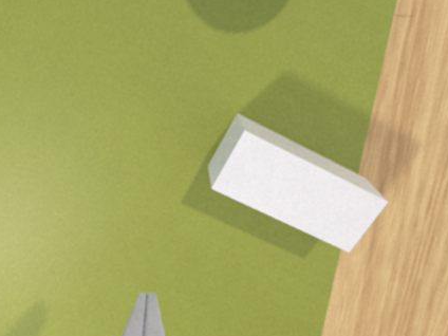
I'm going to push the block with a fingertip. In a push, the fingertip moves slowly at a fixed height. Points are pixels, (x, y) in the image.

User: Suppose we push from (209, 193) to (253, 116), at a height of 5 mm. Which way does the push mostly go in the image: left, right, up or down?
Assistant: up

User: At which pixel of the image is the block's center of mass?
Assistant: (293, 183)

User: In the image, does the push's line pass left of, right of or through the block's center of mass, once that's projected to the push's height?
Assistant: Left of it

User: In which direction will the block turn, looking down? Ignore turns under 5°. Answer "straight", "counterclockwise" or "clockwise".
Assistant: clockwise
